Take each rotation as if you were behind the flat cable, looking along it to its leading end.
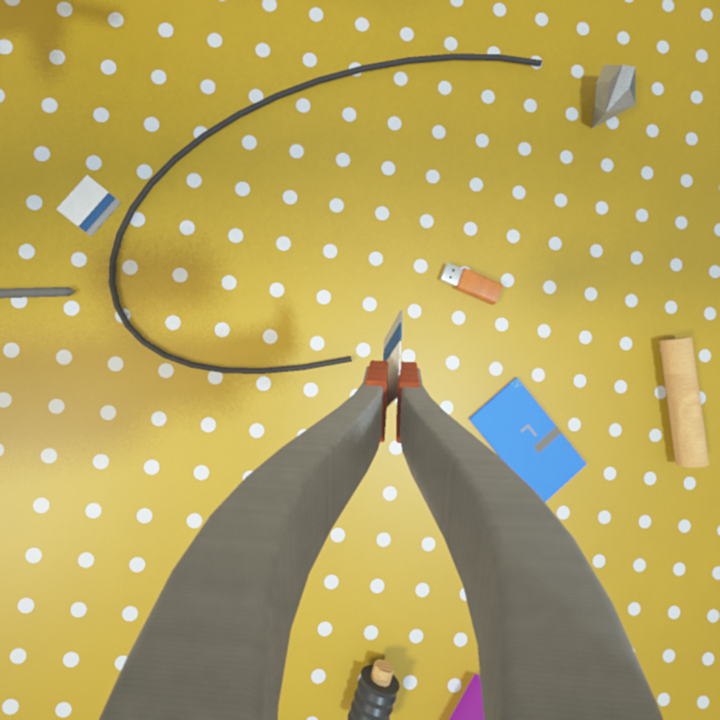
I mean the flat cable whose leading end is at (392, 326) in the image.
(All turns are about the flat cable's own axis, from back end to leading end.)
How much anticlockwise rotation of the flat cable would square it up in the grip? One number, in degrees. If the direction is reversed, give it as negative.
10.6

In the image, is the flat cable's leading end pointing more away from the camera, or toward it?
away
